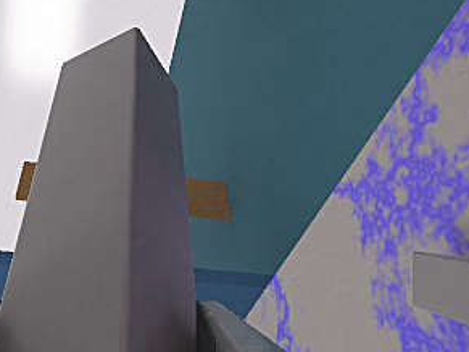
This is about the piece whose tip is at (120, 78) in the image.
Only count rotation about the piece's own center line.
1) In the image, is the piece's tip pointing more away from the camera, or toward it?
Away

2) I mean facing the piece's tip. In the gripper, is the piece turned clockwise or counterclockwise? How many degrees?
Clockwise, 31°

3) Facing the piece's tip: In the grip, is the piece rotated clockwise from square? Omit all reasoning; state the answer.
Yes
